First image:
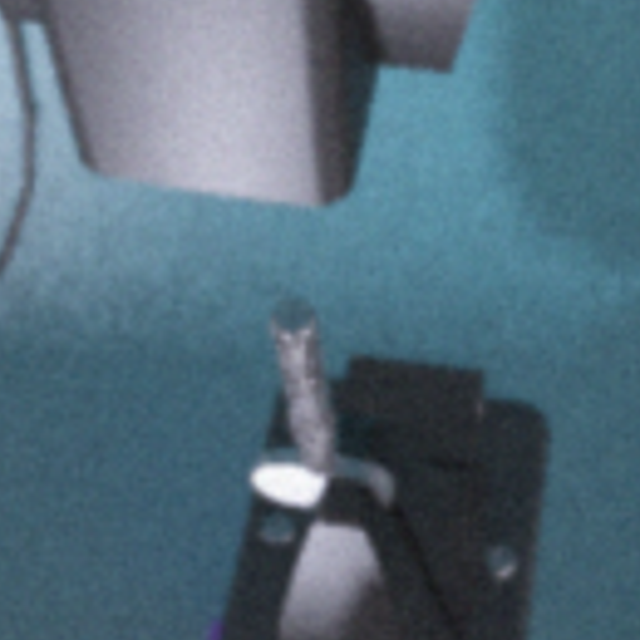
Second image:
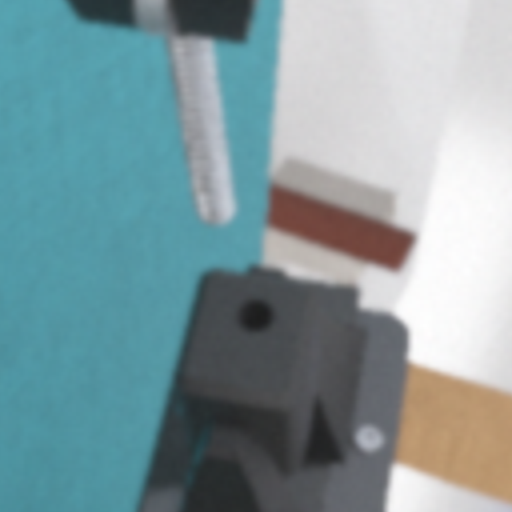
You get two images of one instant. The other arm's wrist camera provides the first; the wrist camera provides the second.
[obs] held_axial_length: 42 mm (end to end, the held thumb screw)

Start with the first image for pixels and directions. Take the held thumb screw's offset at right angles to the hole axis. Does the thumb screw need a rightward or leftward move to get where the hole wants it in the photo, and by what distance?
Leftward, 4.3 mm
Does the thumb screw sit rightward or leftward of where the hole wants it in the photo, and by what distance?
Rightward, 4.3 mm
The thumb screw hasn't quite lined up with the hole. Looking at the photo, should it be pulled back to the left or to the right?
It should be pulled back to the left.
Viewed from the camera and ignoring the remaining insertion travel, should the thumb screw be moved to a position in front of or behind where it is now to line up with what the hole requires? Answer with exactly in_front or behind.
in_front
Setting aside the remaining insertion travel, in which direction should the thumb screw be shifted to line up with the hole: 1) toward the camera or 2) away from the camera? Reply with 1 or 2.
1
